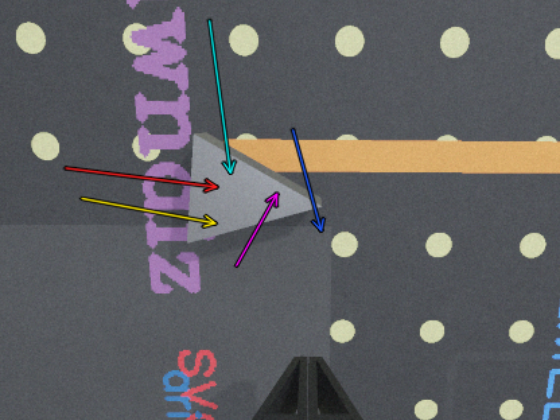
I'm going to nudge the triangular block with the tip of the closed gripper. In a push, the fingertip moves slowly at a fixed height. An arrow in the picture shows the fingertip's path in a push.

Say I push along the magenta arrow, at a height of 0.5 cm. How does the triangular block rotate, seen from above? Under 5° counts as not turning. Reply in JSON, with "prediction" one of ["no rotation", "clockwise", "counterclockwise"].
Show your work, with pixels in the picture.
The push goes from (236, 265) to (276, 194).
In the picture, it goes mostly up.
The center of mass is at (238, 191).
The push's line passes right of the center of mass.
Pushing up, right of the center of mass, turns it counterclockwise.
Answer: {"prediction": "counterclockwise"}
